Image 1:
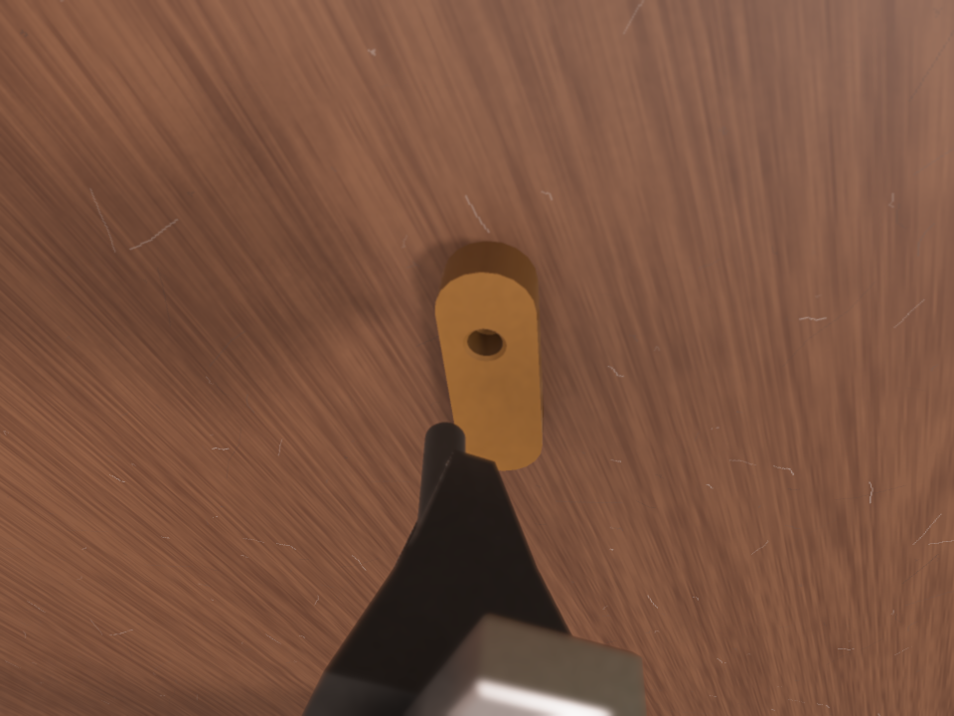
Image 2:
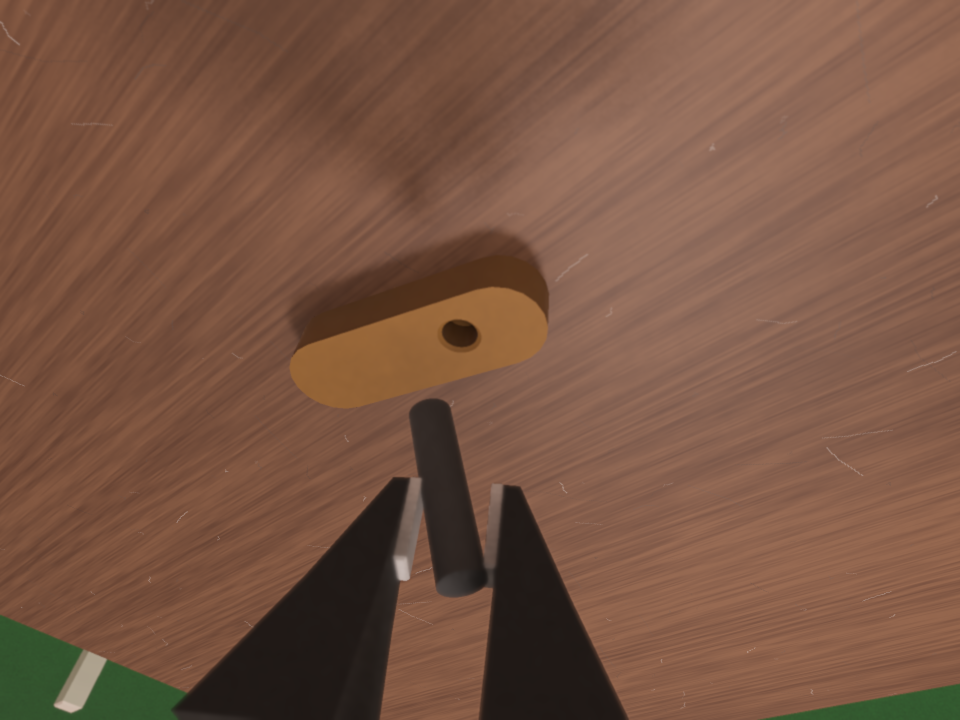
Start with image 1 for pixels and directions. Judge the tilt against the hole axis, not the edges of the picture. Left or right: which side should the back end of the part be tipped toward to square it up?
Left
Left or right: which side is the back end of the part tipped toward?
Right
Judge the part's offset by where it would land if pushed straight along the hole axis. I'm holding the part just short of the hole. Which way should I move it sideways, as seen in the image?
Right.
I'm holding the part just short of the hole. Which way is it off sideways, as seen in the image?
Left.
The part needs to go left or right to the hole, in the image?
Right
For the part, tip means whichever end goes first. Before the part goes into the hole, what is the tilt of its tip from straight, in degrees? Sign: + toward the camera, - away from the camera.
-16°
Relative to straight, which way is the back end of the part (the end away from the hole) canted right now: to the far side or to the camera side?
Camera side
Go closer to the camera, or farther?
Closer.
